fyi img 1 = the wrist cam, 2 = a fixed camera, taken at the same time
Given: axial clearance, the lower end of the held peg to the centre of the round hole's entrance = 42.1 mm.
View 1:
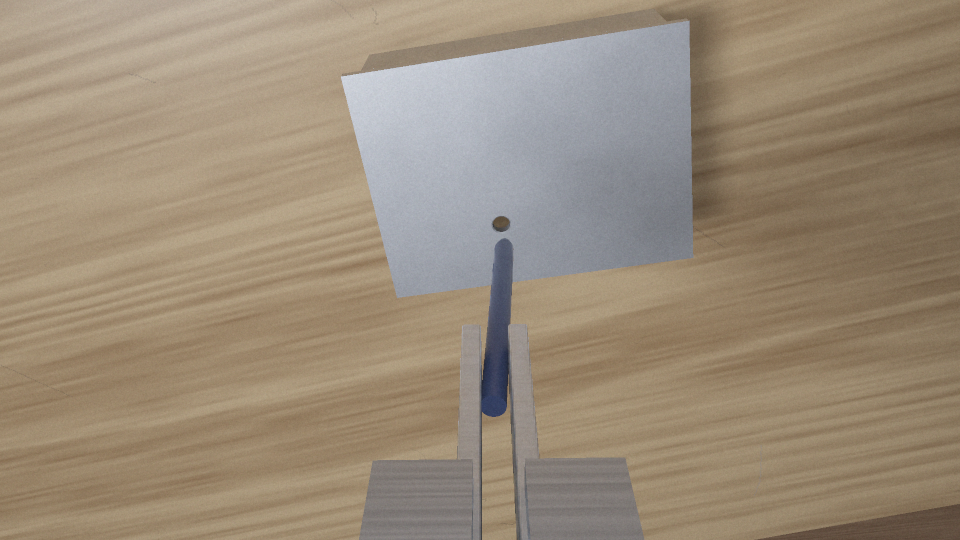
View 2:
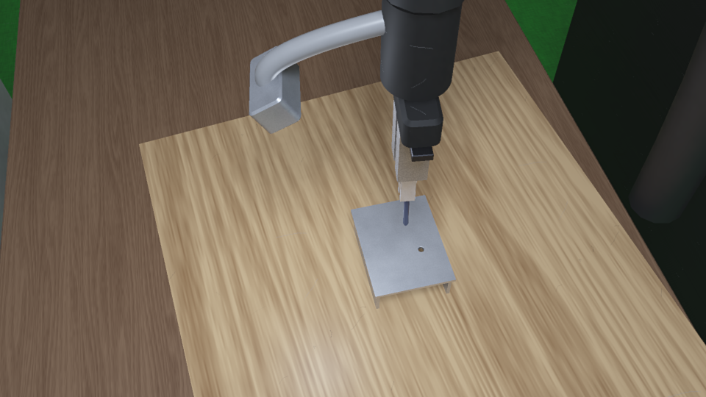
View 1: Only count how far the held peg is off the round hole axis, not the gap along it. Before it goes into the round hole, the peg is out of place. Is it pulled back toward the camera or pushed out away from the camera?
Pulled back
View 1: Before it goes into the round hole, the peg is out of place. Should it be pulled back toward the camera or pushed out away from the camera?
Pushed out
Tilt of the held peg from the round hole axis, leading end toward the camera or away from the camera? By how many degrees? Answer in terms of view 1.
2° away
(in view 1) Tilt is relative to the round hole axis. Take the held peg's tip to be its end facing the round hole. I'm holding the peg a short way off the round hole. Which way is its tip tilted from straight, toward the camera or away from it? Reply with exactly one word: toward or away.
away
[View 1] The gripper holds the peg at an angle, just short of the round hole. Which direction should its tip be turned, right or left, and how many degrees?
Left, 3 degrees
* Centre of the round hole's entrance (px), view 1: [501, 224]
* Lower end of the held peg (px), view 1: [504, 243]
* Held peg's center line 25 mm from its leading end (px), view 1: [500, 295]
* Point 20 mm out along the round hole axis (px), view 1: [503, 256]
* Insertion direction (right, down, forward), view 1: [0.00, -0.50, 0.86]
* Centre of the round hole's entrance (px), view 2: [421, 249]
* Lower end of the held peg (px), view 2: [405, 224]
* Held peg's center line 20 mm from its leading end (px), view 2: [406, 211]
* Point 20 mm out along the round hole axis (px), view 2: [422, 237]
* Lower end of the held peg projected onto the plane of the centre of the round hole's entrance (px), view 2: [403, 250]
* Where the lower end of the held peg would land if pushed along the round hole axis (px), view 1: [500, 175]
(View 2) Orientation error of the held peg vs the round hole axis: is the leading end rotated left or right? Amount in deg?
1° right
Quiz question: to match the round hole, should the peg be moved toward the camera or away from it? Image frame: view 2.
Away from it
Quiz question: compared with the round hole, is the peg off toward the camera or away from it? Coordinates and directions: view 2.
Toward it
